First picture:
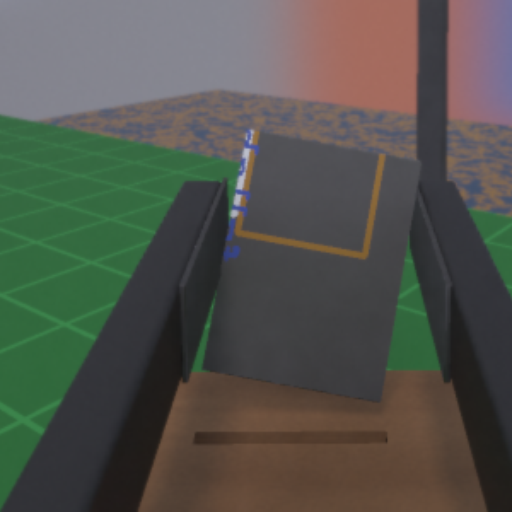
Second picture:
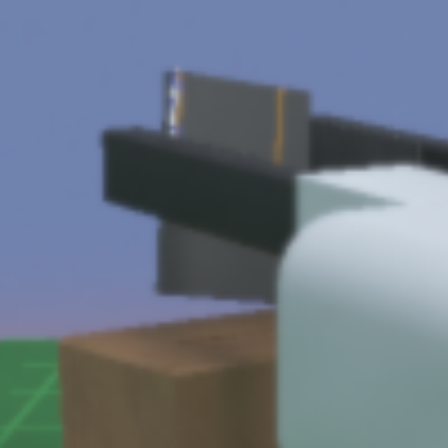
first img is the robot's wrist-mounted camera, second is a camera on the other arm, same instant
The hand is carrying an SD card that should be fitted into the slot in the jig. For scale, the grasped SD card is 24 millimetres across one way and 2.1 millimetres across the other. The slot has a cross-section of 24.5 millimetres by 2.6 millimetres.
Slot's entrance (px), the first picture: [290, 437]
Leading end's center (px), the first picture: [291, 383]
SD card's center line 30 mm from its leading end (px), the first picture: [331, 159]
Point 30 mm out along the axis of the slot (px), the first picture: [289, 204]
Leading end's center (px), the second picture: [230, 300]
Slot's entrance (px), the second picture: [250, 333]
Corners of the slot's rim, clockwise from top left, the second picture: [172, 342], [314, 322], [324, 324], [182, 344]
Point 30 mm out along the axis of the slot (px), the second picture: [242, 124]
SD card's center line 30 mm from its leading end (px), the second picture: [238, 94]
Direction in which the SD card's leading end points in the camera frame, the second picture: [-0.05, 1.00, 0.03]
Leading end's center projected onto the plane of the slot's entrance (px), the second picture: [231, 328]
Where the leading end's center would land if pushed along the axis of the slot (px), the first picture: [291, 414]
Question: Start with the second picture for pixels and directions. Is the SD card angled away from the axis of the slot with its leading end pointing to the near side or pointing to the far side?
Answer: Near side
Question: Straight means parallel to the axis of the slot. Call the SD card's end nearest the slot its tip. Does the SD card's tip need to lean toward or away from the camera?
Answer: It needs to lean away from the camera.
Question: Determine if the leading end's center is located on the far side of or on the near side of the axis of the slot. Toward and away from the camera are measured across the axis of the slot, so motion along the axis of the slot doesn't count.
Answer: Far side
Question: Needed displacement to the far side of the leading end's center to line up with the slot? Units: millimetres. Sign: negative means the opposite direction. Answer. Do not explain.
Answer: -4
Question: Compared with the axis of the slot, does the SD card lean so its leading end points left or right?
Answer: Left
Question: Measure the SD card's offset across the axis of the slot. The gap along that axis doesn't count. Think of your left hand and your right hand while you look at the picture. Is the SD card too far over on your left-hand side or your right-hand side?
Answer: It's too far over on the left-hand side.
